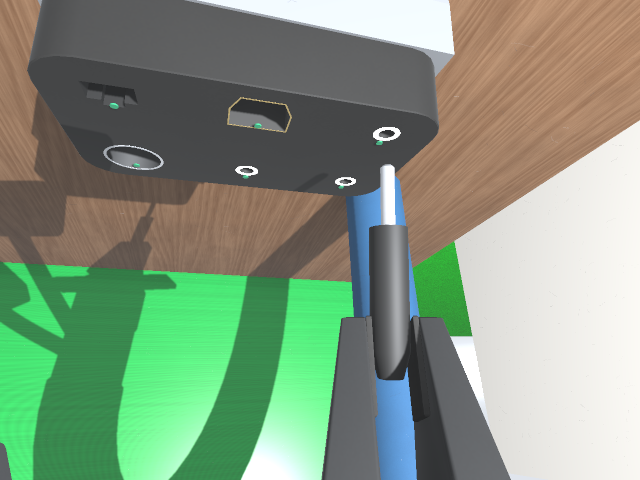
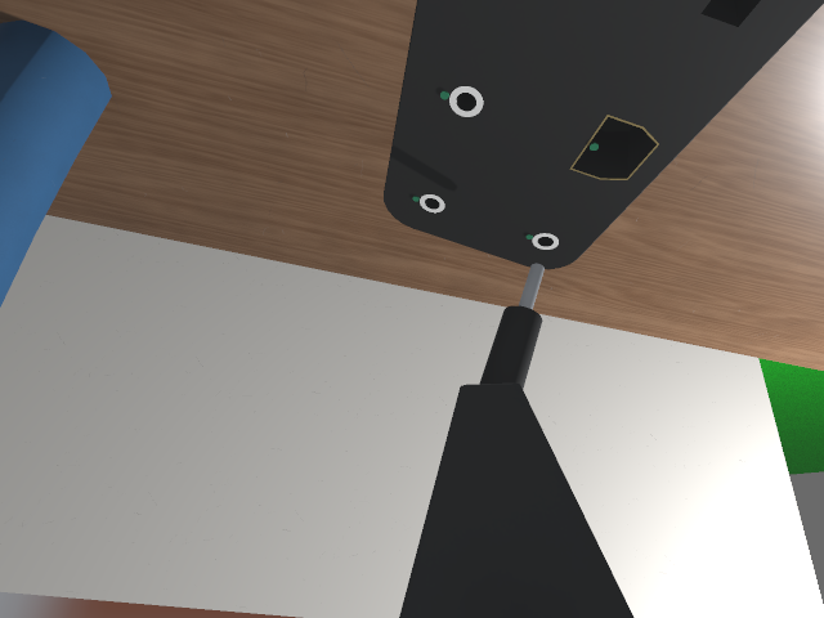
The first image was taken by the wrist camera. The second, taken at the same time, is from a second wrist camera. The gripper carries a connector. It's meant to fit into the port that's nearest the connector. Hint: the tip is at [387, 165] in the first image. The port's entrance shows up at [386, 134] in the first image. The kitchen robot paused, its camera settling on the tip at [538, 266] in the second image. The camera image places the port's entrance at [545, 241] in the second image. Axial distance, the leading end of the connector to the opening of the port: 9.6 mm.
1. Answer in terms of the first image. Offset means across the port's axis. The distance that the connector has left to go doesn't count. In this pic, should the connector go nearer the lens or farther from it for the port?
Nearer
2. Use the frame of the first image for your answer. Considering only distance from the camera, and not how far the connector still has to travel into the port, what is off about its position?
It is too far from the camera
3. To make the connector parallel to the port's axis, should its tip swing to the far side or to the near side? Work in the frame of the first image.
Far side
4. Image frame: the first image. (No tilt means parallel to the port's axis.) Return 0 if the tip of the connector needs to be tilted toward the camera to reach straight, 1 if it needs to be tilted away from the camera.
1
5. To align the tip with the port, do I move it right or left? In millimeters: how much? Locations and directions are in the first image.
0 mm
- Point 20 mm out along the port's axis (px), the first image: [389, 199]
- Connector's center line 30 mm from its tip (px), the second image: [511, 354]
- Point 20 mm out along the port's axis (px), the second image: [537, 296]
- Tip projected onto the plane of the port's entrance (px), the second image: [542, 241]
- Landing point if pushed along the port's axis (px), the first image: [385, 135]
